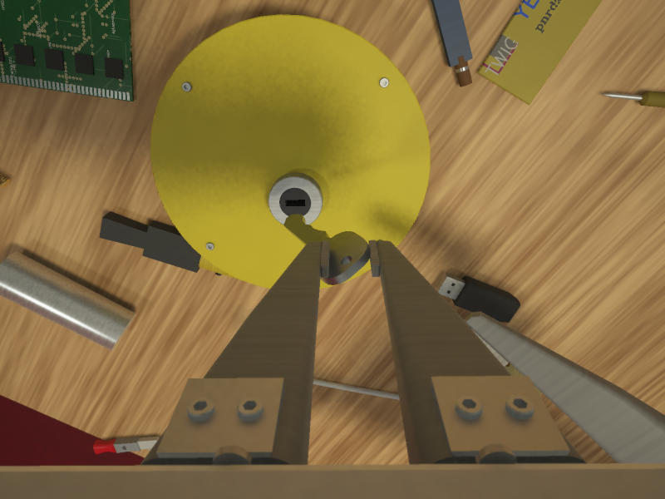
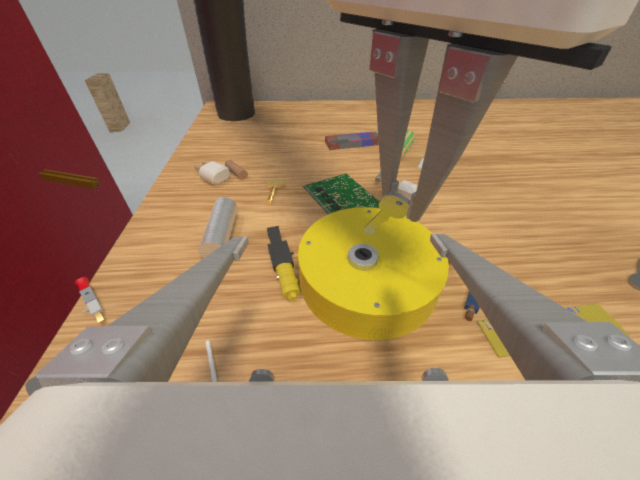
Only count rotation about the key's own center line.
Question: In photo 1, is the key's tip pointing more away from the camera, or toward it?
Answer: Away
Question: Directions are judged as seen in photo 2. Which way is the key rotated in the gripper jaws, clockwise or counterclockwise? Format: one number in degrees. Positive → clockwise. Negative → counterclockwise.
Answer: -30
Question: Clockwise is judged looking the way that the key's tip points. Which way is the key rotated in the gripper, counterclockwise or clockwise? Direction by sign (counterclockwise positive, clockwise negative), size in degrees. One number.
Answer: 30
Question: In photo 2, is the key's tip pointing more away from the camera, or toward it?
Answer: Away
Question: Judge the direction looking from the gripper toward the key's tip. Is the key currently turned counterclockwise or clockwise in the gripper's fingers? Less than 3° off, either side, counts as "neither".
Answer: Counterclockwise
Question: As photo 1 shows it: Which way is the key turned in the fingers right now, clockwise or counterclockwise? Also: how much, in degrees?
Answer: Counterclockwise, 30°
